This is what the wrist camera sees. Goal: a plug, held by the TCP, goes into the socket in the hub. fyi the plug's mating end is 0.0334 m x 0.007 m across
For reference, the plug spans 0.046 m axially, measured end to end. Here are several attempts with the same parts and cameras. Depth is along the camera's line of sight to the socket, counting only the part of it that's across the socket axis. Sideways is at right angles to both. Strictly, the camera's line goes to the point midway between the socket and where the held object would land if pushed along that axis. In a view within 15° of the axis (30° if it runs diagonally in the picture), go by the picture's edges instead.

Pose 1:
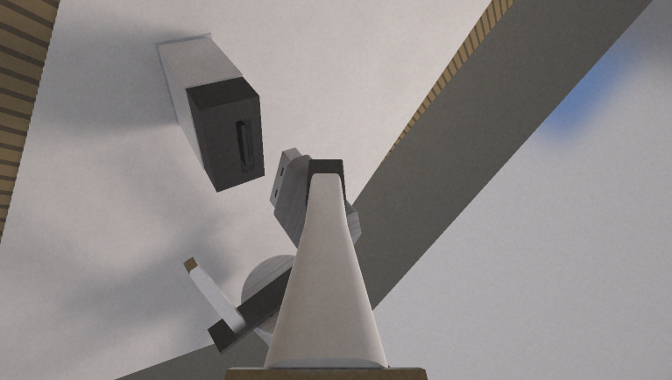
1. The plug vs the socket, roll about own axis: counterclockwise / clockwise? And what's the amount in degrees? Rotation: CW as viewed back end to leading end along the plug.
clockwise, 9 deg

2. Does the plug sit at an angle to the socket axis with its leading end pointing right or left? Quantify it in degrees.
left, 1 deg

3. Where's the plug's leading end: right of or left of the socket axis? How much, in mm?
right, 6.0 mm

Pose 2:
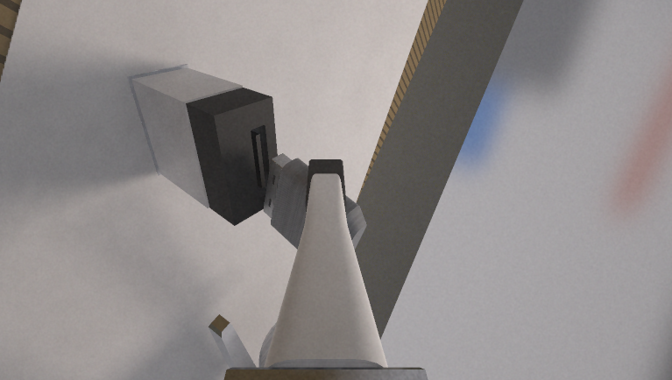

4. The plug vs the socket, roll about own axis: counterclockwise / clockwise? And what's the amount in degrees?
0 deg

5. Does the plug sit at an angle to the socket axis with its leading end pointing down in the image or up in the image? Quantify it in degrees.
up, 11 deg

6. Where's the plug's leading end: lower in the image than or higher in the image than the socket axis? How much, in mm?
lower, 6.0 mm

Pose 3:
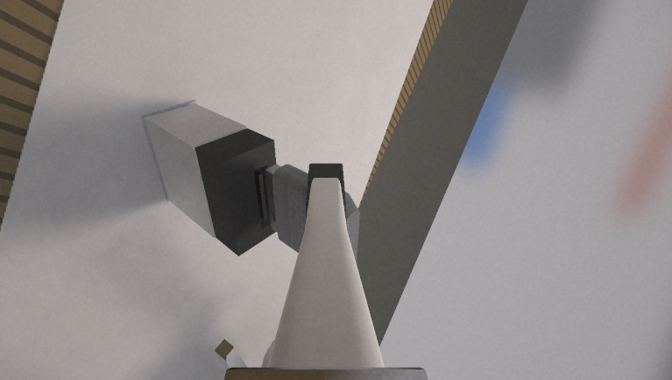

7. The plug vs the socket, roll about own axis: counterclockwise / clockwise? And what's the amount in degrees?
0 deg

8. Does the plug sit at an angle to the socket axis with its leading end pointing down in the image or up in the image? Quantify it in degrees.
0 deg

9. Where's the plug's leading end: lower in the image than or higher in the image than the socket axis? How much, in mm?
higher, 2.7 mm

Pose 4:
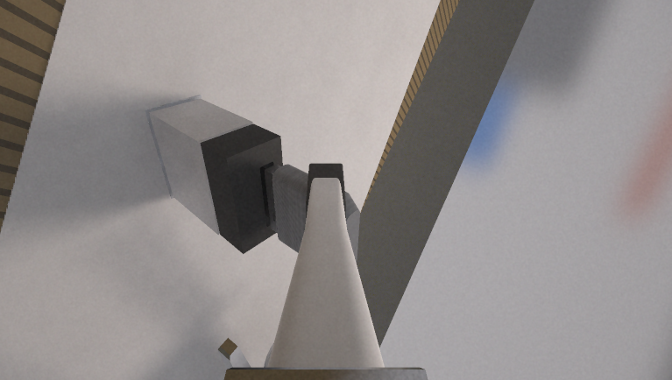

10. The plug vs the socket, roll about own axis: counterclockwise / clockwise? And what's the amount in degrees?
0 deg

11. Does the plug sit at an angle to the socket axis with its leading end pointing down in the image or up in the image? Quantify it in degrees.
down, 1 deg

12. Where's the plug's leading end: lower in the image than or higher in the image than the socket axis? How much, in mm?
0.0 mm

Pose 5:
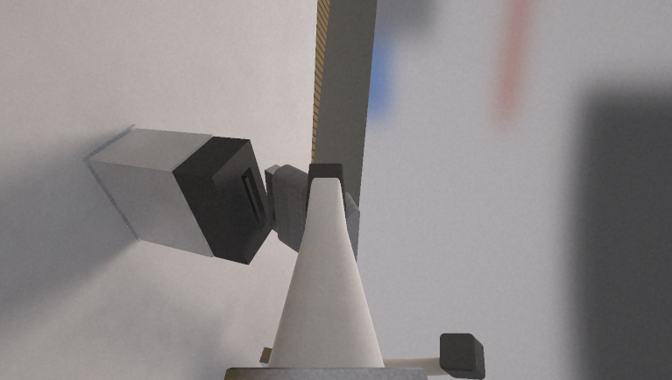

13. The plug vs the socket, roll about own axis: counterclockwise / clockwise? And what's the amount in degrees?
clockwise, 8 deg

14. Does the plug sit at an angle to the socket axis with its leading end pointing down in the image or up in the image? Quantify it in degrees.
up, 16 deg

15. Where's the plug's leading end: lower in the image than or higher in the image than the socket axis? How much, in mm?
higher, 2.6 mm

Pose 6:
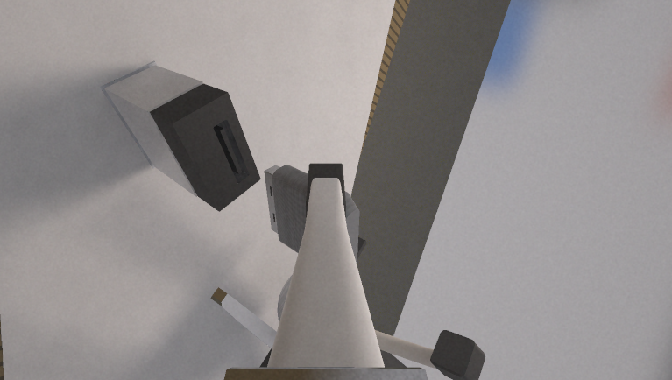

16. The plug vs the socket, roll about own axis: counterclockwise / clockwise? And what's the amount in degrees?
clockwise, 13 deg

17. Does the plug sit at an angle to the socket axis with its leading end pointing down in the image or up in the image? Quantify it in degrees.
0 deg

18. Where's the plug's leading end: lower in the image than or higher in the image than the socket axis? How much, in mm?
lower, 9.4 mm

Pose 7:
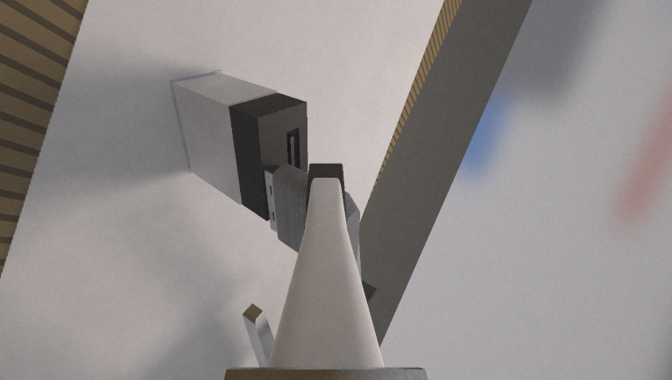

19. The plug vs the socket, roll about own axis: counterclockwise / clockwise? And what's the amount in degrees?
counterclockwise, 1 deg

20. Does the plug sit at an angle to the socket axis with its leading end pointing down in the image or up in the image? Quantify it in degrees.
0 deg

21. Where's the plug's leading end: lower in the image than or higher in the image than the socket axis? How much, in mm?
lower, 18.9 mm

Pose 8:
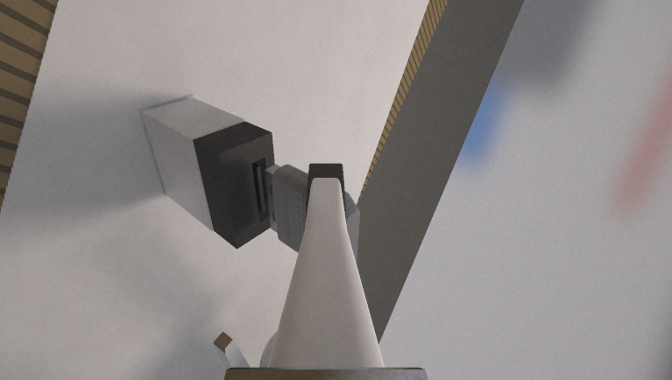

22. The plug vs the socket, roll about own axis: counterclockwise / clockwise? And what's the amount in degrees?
0 deg

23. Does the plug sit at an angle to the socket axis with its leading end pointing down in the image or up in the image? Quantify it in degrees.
0 deg

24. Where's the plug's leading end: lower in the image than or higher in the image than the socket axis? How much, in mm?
0.0 mm
